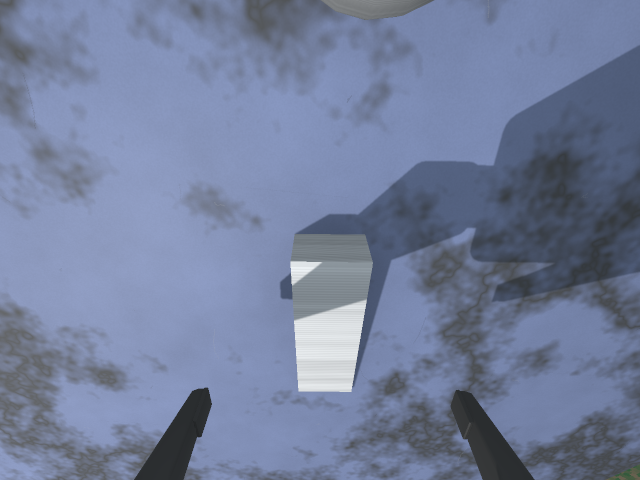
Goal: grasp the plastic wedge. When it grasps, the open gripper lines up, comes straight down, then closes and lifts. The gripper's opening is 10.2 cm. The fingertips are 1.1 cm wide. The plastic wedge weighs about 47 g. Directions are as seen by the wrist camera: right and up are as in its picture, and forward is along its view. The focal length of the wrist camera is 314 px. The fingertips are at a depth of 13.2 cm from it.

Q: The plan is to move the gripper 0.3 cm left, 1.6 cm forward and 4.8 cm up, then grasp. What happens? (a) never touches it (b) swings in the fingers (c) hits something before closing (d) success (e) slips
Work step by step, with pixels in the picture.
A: Open fingertips: (215, 275) and (431, 278)
Their height above the table: 1.0 cm
Way in: clear.
The fingers overlap it by 1.2 cm from their tips.
Width at the pads: 3.3 cm
Once gripped, the pads press on it head-on.
Weight: about 47 g
Center of mass: (328, 312), 2.4 cm horizontally from the middle of where it's gripped
The pads can hold that.
Answer: d

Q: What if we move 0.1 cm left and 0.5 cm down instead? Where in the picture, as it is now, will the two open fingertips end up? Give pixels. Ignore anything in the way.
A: (208, 406) and (450, 408)

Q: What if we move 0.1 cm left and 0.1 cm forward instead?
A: (208, 394) and (449, 397)

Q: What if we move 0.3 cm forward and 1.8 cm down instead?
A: (212, 435) and (450, 437)

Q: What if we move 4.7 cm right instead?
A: (322, 395) and (564, 397)
